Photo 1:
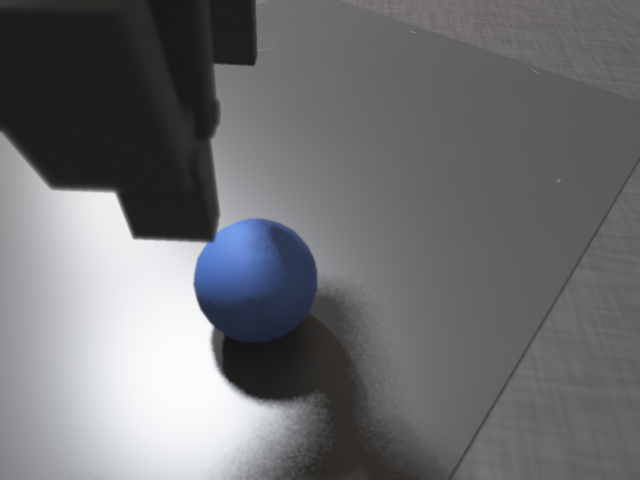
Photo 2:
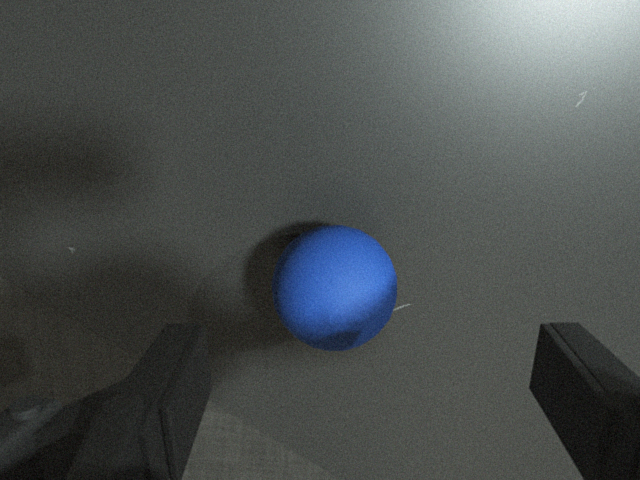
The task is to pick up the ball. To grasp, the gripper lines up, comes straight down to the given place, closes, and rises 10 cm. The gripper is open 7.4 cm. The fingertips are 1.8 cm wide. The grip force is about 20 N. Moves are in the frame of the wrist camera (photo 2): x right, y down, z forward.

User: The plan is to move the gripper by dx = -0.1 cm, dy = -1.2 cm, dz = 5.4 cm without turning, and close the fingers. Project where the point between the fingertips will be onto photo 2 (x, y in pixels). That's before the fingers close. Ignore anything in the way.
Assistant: [350, 282]

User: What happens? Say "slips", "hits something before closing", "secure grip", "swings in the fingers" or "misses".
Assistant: secure grip
